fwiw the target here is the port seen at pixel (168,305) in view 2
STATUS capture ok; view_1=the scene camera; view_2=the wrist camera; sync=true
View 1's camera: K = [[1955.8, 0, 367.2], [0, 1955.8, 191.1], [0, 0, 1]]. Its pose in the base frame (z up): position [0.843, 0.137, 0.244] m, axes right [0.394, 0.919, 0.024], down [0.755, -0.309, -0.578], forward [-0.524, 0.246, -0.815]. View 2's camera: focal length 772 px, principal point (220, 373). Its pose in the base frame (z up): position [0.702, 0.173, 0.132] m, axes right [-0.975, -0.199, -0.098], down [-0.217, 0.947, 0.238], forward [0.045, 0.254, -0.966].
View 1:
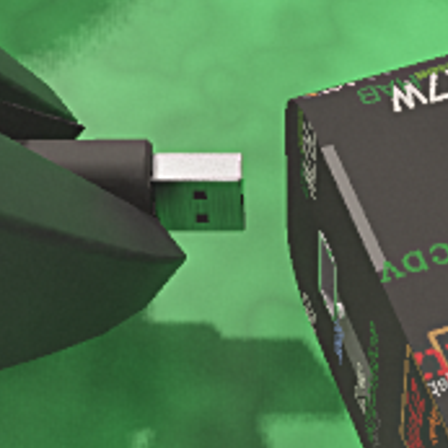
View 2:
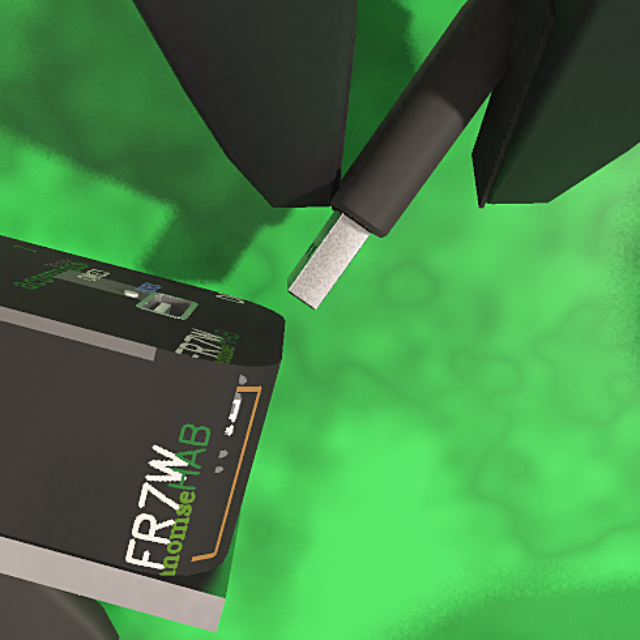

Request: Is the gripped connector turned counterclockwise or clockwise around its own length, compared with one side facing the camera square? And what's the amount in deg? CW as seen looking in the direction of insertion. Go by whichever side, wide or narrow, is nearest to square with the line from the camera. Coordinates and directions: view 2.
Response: counterclockwise, 6 deg
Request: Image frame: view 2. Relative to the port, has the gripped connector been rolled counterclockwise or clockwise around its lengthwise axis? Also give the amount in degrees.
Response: counterclockwise, 1 deg
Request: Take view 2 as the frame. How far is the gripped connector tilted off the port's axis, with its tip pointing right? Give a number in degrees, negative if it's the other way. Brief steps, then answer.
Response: Tip at (299, 294)
30 mm back along its center line: (439, 98)
If it were straight, that would be at (364, 62)
The difference has a component of 82.6 px right
At about 8.01 px/mm, that's 82.6 / 8.01 = 10.3 mm
Its tail end leans asin(10.3 / 30) = 20° that way, so its tip points left
Final answer: -20
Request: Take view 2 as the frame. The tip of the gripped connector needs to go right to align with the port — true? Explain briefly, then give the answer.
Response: Tip at (299, 294), port at (168, 305)
Gap along the axis ≈ 5.8 mm
Pushed straight in, it lands at (288, 335)
Its miss has a component of 123.7 px right
Scale that way ≈ 7.34 px/mm
Offset = 123.7 / 7.34 = 16.9 mm
Final answer: no
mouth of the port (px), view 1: (327, 276)
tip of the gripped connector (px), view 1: (243, 192)
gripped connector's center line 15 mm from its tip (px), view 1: (132, 193)
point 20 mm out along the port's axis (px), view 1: (180, 321)
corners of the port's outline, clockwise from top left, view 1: (320, 234), (334, 265), (333, 318), (320, 287)
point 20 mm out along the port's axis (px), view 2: (203, 157)
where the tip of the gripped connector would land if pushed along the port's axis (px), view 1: (284, 180)
